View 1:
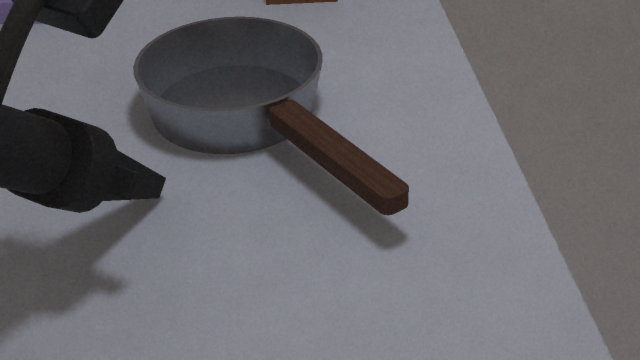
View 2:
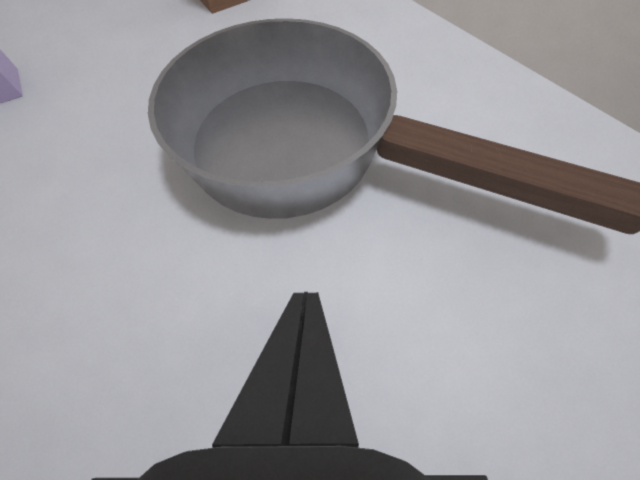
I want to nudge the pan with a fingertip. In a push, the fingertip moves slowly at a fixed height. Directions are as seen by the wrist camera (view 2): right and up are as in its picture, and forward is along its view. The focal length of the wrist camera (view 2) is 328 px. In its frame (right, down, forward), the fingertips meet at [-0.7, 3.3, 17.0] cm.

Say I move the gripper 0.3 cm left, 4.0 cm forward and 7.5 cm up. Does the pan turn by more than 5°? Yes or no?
No

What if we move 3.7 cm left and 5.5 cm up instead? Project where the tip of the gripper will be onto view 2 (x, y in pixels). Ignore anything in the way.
[234, 196]
